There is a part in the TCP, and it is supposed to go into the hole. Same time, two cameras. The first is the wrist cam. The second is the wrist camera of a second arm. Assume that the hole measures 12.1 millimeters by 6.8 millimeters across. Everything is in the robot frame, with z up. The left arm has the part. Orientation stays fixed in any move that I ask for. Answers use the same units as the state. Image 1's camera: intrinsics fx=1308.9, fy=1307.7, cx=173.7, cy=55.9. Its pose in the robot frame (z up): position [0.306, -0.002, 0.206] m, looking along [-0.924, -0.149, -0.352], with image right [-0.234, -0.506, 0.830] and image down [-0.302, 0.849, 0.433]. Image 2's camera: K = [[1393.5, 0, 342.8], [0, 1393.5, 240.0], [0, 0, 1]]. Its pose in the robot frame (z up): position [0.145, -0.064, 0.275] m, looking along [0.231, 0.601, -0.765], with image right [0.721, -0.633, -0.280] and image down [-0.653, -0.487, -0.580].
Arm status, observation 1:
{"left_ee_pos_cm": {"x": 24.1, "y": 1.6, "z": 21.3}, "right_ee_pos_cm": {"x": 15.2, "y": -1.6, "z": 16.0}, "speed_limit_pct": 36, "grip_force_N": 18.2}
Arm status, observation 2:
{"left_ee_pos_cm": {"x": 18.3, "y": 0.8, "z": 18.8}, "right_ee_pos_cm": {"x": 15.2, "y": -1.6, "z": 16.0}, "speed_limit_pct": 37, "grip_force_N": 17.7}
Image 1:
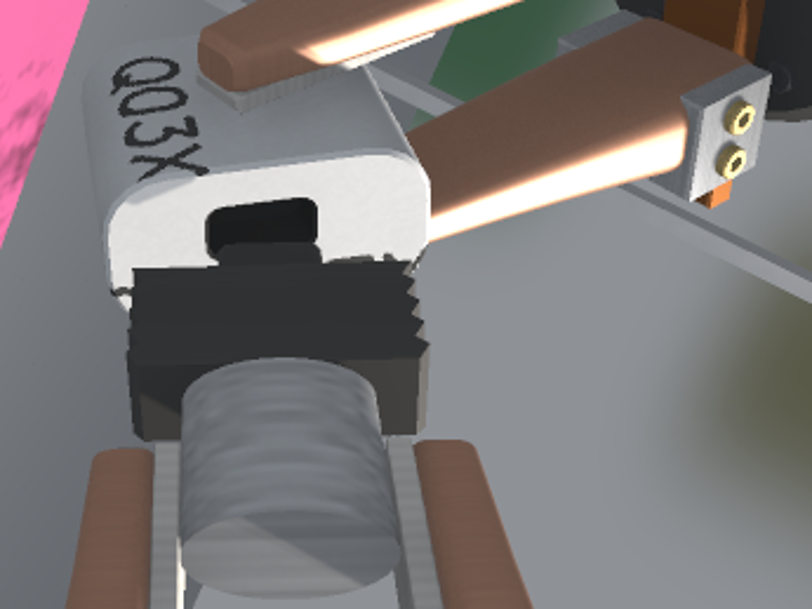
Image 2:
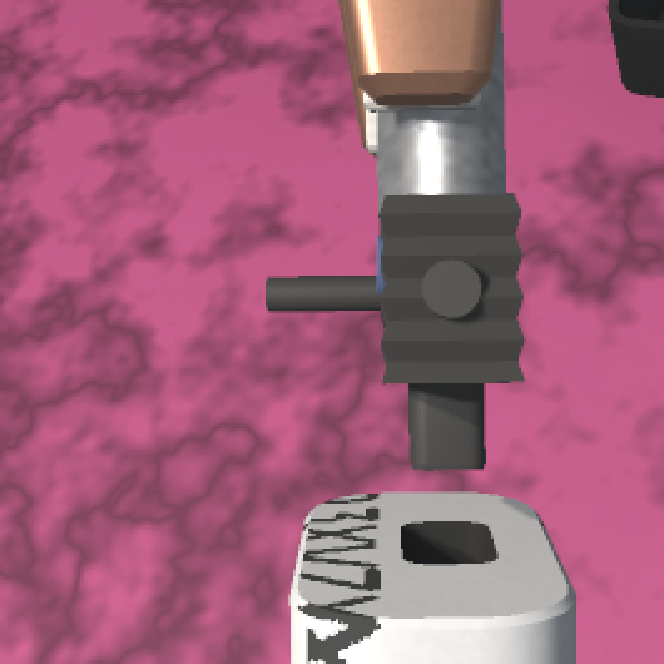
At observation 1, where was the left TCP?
{"x": 24.1, "y": 1.6, "z": 21.3}
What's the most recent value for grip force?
17.7 N
